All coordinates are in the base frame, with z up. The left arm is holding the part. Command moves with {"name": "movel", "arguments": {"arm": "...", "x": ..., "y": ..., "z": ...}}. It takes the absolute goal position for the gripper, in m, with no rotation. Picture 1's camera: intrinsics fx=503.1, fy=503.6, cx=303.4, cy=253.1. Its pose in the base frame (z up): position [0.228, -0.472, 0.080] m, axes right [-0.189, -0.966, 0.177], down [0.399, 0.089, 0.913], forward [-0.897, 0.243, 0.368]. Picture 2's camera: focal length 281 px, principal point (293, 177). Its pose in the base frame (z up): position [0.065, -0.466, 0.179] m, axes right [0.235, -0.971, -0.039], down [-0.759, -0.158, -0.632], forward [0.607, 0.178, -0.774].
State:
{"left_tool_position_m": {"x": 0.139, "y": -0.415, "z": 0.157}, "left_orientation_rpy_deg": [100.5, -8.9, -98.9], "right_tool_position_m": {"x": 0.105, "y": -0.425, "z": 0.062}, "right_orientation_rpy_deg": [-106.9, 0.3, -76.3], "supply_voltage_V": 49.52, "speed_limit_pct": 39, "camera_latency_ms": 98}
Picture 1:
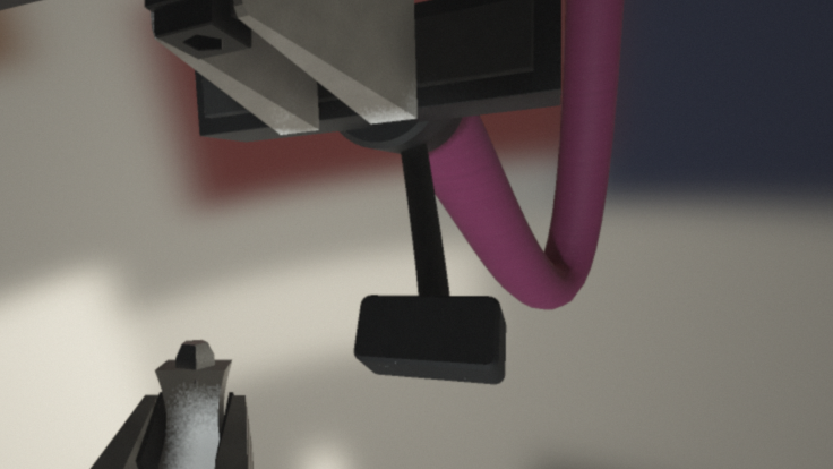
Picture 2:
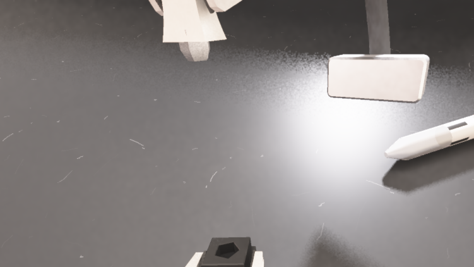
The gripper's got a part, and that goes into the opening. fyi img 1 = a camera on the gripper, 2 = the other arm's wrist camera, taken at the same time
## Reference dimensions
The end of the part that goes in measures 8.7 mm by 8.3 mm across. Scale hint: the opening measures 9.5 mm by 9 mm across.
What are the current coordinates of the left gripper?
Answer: {"x": 0.139, "y": -0.415, "z": 0.157}
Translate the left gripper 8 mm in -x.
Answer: {"name": "movel", "arguments": {"arm": "left", "x": 0.131, "y": -0.415, "z": 0.157}}
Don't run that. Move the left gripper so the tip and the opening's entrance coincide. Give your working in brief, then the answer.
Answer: Now at {"x": 0.139, "y": -0.415, "z": 0.157}
Move by {"x": -0.031, "y": -0.007, "z": -0.062}
x: 0.139 - 0.031 = 0.108
y: -0.415 - 0.007 = -0.422
z: 0.157 - 0.062 = 0.095
Final answer: {"name": "movel", "arguments": {"arm": "left", "x": 0.108, "y": -0.422, "z": 0.095}}
